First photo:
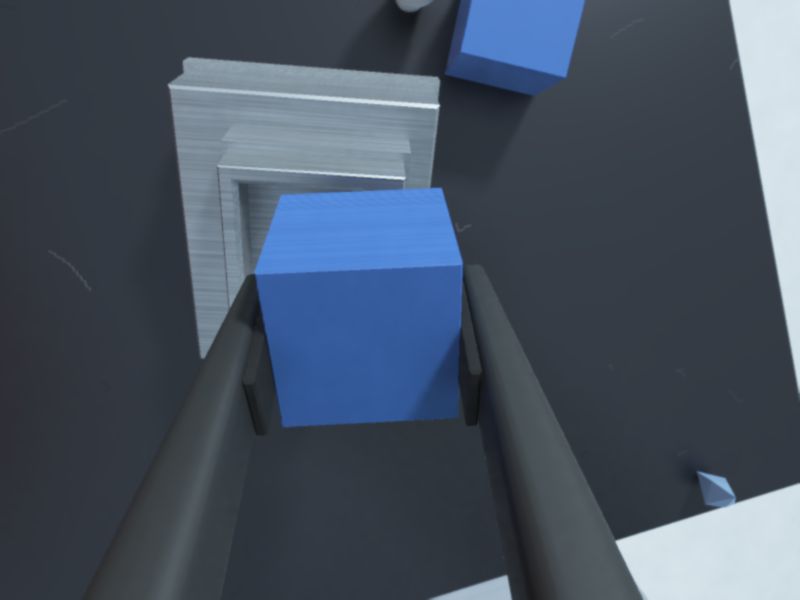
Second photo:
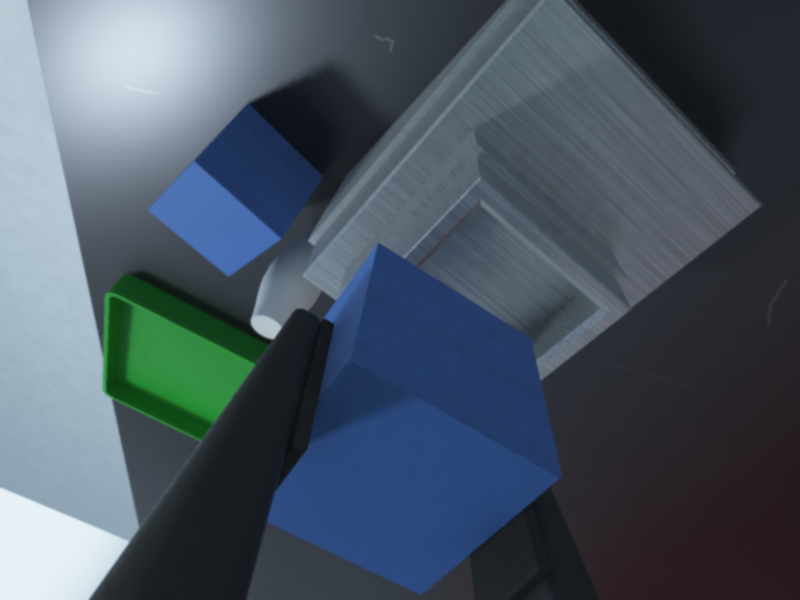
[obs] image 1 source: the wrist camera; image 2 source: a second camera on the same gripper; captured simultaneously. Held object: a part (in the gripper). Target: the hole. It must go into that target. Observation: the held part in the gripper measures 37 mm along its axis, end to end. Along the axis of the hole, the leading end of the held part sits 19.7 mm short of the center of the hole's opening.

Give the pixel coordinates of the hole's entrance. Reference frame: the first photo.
(311, 255)
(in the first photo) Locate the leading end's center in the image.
(366, 261)
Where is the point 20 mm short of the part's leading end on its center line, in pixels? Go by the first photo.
(365, 304)
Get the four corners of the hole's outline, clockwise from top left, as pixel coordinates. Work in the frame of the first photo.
(237, 184), (385, 194), (376, 316), (245, 310)
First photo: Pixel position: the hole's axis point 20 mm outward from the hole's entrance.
(304, 291)
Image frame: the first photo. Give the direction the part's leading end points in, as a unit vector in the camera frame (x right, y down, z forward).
[-0.04, -0.52, 0.85]
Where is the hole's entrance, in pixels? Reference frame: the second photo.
(483, 316)
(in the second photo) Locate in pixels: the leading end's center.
(405, 353)
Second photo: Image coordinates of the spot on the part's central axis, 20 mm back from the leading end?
(398, 418)
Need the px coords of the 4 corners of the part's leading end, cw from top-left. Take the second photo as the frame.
(378, 241), (530, 337), (427, 445), (287, 368)
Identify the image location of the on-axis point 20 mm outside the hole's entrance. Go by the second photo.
(489, 367)
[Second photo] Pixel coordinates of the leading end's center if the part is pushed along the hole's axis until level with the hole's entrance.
(409, 305)
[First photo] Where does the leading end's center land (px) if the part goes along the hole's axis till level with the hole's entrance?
(367, 228)
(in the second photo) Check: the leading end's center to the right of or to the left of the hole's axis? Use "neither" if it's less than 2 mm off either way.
Left
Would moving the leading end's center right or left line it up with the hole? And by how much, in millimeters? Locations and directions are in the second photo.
17.4 mm right
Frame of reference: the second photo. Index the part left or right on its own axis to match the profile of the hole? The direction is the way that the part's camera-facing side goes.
Right
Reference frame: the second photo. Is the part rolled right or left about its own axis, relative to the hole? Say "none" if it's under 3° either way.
Left
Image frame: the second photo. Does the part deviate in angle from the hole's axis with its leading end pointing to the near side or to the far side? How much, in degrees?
0°
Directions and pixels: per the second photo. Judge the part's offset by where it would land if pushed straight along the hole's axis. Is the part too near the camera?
Yes
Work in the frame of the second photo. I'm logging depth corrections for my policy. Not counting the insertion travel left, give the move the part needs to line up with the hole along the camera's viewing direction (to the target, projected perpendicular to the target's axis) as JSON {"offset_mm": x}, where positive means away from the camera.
{"offset_mm": 3.4}
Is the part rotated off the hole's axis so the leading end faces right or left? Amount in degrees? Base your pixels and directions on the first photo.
0°
